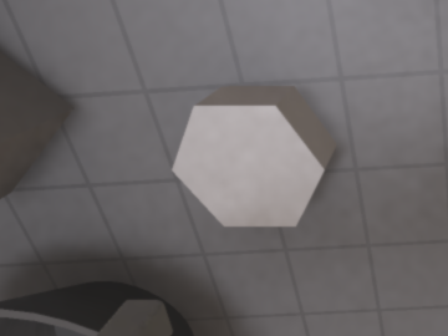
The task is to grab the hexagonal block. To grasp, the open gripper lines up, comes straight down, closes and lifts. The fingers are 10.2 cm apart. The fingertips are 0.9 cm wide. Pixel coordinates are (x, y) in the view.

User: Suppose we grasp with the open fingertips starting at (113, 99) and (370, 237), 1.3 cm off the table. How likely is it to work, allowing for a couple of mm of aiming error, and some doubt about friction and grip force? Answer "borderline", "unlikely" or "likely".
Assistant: likely
